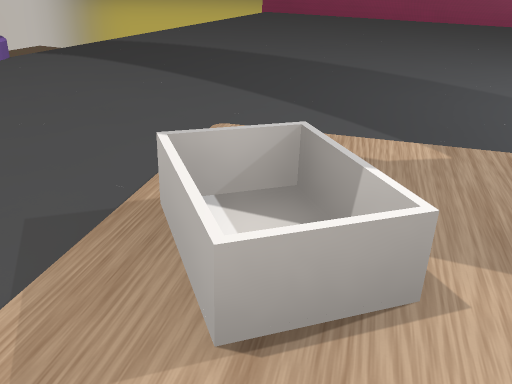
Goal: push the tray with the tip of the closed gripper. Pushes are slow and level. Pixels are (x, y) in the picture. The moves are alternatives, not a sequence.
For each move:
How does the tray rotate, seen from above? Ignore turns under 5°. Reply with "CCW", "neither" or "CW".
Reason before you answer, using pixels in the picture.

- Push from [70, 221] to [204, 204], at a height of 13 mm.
Center of mass: [270, 216]
Looking along the push, its line passes 18 mm left of the center of mass.
Pushing on the left turns it clockwise.
Answer: CW

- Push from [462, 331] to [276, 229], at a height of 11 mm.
Center of mass: [270, 216]
Looking along the push, its line passes 3 mm left of the center of mass.
That leaves almost no lever to turn it.
Answer: neither

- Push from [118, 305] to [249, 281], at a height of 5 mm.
Center of mass: [270, 216]
Looking along the push, its line passes 29 mm right of the center of mass.
Pushing on the right turns it counterclockwise.
Answer: CCW

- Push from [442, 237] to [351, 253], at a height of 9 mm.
Center of mass: [270, 216]
Looking along the push, its line passes 29 mm left of the center of mass.
Pushing on the left turns it clockwise.
Answer: CW

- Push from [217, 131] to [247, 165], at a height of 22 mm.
Center of mass: [270, 216]
Looking along the push, its line passes 1 mm left of the center of mass.
That leaves almost no lever to turn it.
Answer: neither
